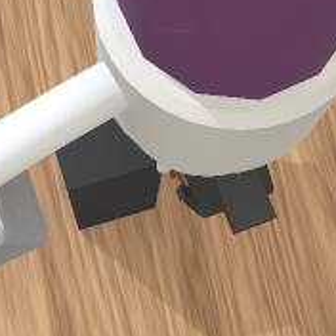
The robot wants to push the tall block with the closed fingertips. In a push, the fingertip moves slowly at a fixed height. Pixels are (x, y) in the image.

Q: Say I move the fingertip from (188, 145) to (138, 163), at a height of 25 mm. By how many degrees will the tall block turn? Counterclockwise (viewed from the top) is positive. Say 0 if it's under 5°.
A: 0
